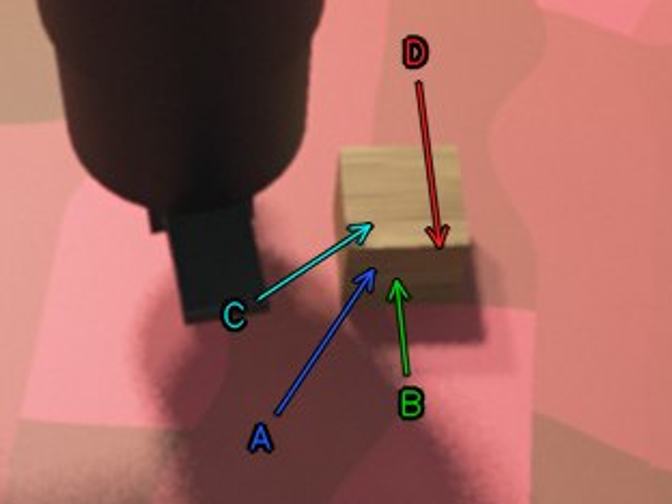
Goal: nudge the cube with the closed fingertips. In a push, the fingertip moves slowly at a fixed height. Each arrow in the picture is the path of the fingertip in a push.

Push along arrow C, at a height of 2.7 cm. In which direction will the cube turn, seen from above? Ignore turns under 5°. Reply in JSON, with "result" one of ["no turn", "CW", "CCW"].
{"result": "CCW"}
